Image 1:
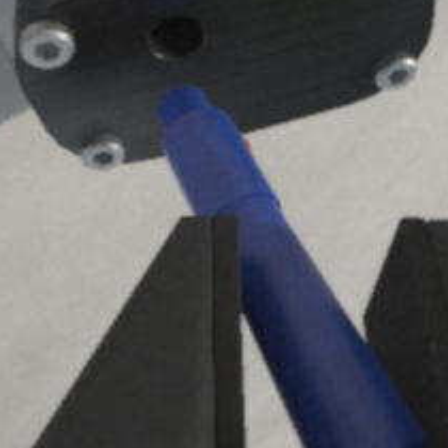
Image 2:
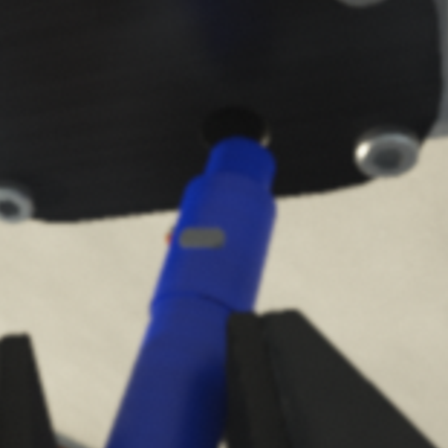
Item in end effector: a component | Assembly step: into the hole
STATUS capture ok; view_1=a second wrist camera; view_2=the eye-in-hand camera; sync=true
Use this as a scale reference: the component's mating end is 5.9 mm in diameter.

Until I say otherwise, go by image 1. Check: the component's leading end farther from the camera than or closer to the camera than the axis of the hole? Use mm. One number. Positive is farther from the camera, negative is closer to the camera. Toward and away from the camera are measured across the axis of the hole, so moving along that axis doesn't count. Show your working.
Image 1: tip at (180, 104), hole at (177, 38)
Image 2: tip at (243, 159), hole at (234, 132)
Let g be the gap along the axis, d the offset away from image 1's camera, and s the offset to the right in image 1
s ≈ -1.5 mm
In image 1 it looks 7.5 mm out along the axis: 0.68 g + 0.73 d + 0.01 s = 7.5
In image 2 it looks 2.6 mm out along the axis: 0.65 g - 0.75 d + 0.13 s = 2.6
Solving: g = 7.8 mm, d = 3.0 mm
=> 3.0
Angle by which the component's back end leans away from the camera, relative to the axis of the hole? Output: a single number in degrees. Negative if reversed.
-3
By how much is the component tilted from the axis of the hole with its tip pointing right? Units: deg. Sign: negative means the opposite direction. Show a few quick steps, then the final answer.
Tip at (180, 104)
30 mm back along its center line: (297, 322)
If it were straight, that would be at (237, 352)
The difference has a component of 65.2 px right
At about 11.4 px/mm, that's 65.2 / 11.4 = 5.7 mm
Its back end leans asin(5.7 / 30) = 11° that way, so its tip points left
=> -11
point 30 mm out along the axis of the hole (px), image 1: (230, 254)
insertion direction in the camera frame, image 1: [-0.22, -0.73, 0.65]
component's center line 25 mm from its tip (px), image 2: (177, 396)
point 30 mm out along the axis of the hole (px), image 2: (225, 384)
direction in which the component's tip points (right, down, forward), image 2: [0.34, -0.74, 0.58]
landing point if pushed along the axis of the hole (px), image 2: (244, 107)
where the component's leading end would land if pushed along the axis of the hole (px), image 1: (169, 59)
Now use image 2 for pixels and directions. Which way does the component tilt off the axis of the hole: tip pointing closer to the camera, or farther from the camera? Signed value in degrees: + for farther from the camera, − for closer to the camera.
-5
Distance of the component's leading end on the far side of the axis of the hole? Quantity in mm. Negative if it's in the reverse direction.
-3.3
